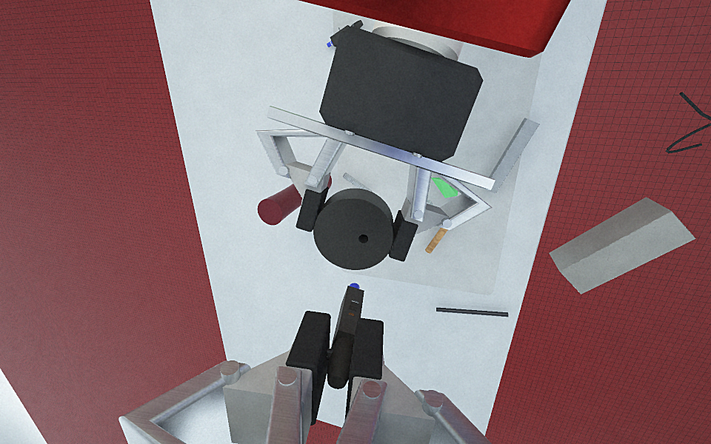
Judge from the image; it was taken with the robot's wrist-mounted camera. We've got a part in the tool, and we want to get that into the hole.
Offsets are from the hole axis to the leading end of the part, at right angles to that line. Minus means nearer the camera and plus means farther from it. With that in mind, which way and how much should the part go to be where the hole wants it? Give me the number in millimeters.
-10 mm
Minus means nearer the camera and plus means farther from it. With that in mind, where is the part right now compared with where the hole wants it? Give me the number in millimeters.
+10 mm
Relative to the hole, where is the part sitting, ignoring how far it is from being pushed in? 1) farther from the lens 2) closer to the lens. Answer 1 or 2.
1
